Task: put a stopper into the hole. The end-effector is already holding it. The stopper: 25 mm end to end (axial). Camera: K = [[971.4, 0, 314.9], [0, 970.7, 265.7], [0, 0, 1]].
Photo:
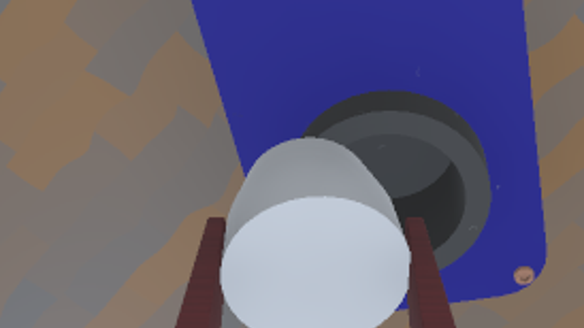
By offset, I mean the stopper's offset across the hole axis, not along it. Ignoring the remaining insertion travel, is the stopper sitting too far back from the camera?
No.
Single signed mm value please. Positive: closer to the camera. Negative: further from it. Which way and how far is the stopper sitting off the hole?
8.7
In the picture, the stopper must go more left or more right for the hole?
More right
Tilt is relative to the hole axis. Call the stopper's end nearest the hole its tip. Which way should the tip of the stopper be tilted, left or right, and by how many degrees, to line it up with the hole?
Right, 7 degrees
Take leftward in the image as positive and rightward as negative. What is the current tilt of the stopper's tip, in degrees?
7°
